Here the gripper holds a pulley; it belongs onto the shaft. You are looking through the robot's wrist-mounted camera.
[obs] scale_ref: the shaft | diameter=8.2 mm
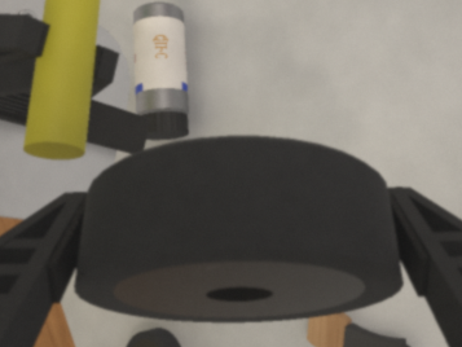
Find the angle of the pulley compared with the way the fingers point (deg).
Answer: 41 deg
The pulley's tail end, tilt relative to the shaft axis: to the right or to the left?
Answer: Left
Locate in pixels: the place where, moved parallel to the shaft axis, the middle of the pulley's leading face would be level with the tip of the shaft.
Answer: [237, 152]
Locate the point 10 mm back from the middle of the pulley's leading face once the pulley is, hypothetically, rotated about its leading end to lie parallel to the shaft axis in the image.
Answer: [239, 276]
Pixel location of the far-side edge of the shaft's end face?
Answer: [58, 160]
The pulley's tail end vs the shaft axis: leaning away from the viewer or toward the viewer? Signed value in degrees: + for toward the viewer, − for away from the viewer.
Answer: 8
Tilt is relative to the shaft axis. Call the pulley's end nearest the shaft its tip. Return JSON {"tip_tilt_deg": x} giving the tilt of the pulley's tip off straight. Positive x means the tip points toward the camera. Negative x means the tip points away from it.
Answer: {"tip_tilt_deg": -8}
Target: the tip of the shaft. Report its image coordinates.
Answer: [54, 151]
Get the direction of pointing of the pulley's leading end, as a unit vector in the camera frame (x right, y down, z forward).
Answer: [-0.02, -0.84, 0.54]
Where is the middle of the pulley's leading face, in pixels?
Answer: [238, 200]
